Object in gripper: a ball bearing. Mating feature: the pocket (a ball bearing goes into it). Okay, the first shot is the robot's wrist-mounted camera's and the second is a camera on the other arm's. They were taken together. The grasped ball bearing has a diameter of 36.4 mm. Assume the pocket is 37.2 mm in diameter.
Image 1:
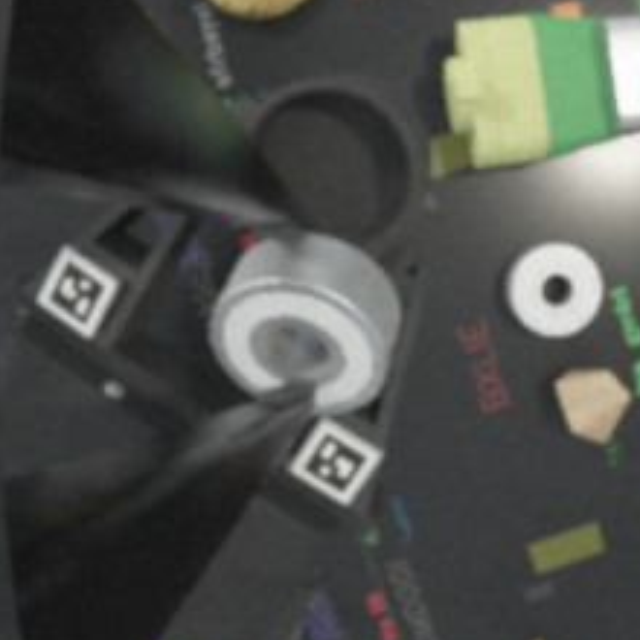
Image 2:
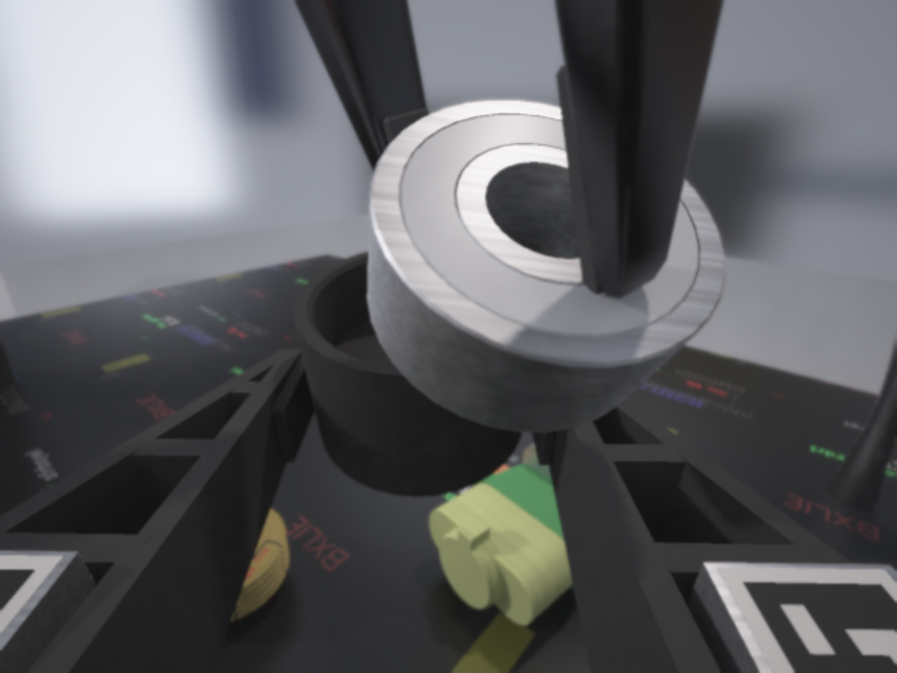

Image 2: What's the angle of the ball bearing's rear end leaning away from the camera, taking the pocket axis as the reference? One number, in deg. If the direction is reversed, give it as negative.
-21.2
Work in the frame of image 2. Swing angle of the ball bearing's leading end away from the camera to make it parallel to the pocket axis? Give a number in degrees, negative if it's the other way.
-21.2
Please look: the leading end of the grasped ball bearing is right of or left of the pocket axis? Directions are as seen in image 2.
right
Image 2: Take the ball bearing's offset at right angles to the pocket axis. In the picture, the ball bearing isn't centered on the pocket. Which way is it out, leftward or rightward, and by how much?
Rightward, 14 mm
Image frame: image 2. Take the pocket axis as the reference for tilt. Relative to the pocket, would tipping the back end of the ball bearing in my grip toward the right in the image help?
No
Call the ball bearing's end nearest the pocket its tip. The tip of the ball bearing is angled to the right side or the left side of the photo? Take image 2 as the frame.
It is angled to the left side.
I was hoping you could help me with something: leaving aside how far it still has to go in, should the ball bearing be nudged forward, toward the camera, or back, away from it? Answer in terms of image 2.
back
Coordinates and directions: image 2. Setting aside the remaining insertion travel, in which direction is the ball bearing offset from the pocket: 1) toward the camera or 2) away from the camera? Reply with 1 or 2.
1
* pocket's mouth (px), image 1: (324, 176)
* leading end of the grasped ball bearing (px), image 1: (315, 304)
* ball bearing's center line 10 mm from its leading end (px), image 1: (302, 336)
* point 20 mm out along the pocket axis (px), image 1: (303, 191)
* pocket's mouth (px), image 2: (417, 296)
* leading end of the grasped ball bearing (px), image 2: (512, 296)
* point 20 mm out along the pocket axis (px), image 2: (413, 185)
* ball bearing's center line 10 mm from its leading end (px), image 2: (536, 241)
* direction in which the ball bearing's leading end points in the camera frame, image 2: [-0.14, 0.53, 0.84]
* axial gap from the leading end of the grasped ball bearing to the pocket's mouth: 13 mm
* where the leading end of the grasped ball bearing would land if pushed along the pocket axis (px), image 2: (504, 374)
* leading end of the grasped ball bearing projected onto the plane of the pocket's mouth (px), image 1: (327, 286)
